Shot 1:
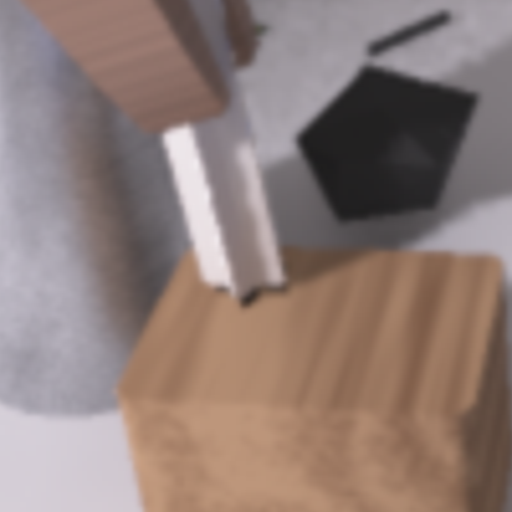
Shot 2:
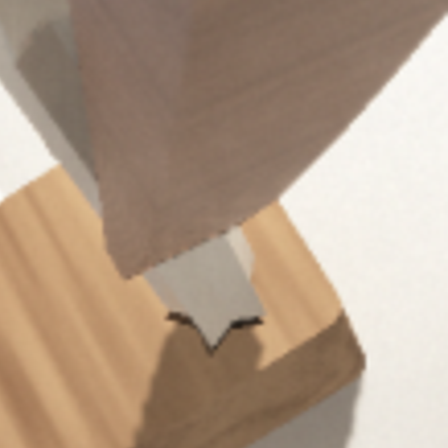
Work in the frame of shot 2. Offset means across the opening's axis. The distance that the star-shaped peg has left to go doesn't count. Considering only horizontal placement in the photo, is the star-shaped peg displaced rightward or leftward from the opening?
It's displaced rightward.
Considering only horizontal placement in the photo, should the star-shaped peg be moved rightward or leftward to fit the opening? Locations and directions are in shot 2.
It should be moved leftward.
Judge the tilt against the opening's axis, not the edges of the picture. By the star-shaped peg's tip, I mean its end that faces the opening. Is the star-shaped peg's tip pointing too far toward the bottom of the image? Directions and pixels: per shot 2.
Yes
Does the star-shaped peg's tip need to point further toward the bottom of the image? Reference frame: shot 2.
No
